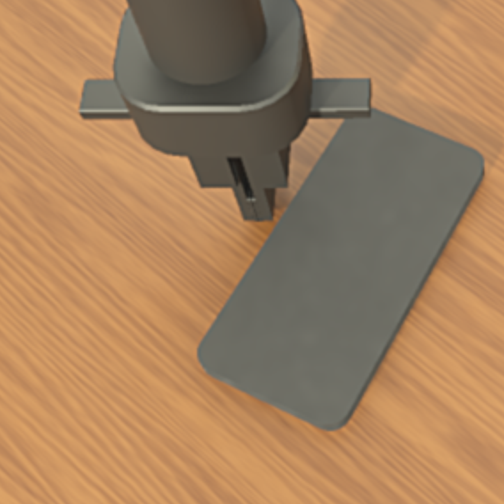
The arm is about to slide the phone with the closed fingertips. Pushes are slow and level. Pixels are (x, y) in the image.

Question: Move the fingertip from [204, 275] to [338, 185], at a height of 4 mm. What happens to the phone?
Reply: It slides, and turns clockwise by about 10° (seen from above).
